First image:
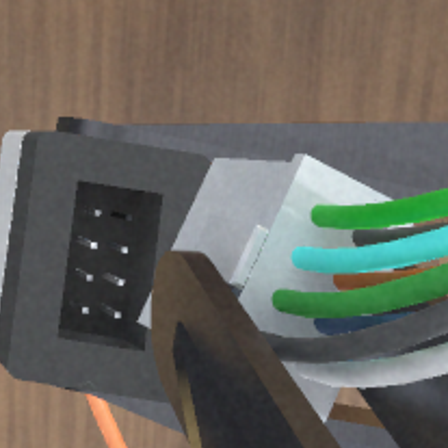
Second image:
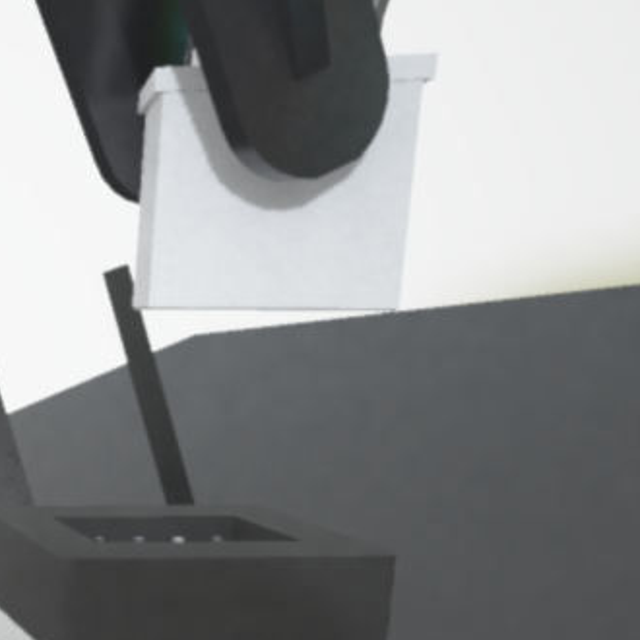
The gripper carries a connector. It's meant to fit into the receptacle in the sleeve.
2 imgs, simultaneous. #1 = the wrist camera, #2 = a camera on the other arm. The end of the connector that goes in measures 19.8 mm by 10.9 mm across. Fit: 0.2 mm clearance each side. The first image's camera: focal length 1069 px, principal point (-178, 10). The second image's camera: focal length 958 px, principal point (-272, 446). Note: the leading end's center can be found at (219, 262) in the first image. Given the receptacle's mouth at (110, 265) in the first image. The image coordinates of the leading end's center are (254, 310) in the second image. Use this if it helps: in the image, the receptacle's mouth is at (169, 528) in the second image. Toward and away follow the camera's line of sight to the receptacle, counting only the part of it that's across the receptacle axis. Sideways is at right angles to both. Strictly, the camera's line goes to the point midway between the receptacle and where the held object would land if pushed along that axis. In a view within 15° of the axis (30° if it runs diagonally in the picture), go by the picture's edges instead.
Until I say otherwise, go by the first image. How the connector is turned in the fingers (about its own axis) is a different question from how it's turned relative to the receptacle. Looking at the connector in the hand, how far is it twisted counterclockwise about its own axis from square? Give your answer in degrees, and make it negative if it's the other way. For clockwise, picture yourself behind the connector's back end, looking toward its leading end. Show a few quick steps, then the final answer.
Across its leading end, its midline runs from (181, 344) to (257, 180)
Square in the fingers, that would run from (221, 355) to (218, 170)
So it's rolled about 26° clockwise
Answer: -26

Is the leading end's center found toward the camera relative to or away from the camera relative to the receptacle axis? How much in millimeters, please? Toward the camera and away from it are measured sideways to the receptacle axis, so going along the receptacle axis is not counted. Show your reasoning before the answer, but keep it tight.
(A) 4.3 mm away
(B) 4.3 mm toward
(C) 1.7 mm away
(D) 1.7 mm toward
The first image: leading end at (219, 262), receptacle at (110, 265)
The second image: leading end at (254, 310), receptacle at (169, 528)
Let g be the gap along the axis, d the offset away from the first image's camera, and s the offset downward in the first image
s ≈ -4.8 mm
In the first image it looks 10.4 mm out along the axis: 0.3 g + 0.95 d + 0.05 s = 10.4
In the second image it looks 21.0 mm out along the axis: 0.98 g - 0.19 d - 0.06 s = 21.0
Solving: g = 22.0 mm, d = 4.3 mm
Answer: A

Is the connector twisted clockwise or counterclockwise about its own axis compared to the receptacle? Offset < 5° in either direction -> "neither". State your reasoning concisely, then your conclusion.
Across its leading end, its midline runs from (181, 344) to (257, 180)
Matched to the receptacle, that would run from (209, 354) to (230, 171)
So it's rolled about 19° clockwise
Answer: Clockwise

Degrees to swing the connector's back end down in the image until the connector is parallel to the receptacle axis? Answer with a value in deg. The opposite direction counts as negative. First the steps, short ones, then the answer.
Leading end at (219, 262)
20 mm back along its center line: (308, 288)
If it were straight, that would be at (307, 288)
The difference has a component of 0.7 px up in the image
At about 11.1 px/mm, that's 0.7 / 11.1 = 0.1 mm
Its back end leans asin(0.1 / 20) = 0° that way
Answer: 0
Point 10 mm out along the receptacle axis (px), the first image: (135, 275)
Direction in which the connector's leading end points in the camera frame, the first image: [-0.03, 0.11, 0.99]
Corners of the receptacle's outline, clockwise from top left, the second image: (50, 517), (234, 515), (301, 540), (96, 542)
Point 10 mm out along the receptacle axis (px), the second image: (176, 430)
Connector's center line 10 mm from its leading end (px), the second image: (263, 200)
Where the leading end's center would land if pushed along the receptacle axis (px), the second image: (235, 539)
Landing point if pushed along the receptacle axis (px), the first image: (153, 241)
